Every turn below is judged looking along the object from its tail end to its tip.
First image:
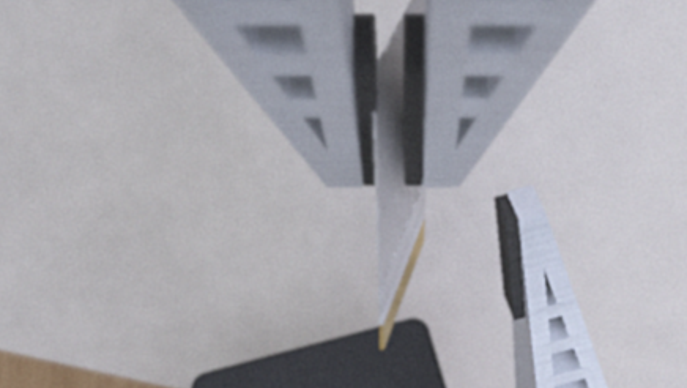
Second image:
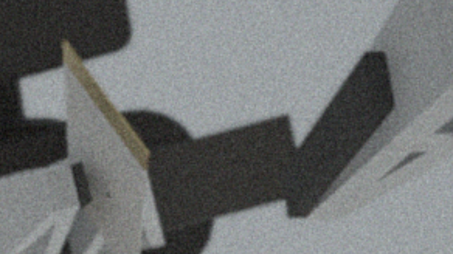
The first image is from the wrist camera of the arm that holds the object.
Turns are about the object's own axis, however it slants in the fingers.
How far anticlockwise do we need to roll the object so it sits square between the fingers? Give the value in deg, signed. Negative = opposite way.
+14

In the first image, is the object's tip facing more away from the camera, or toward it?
Away

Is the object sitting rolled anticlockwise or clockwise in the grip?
Clockwise
